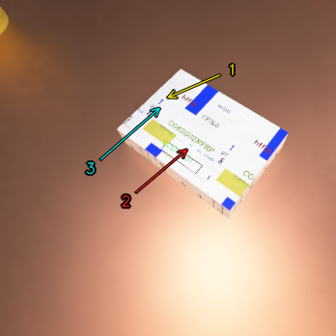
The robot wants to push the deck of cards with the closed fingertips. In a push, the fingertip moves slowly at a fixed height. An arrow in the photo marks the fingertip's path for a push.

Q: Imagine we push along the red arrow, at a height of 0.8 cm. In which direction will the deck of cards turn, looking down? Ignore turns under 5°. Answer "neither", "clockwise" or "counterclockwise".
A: neither
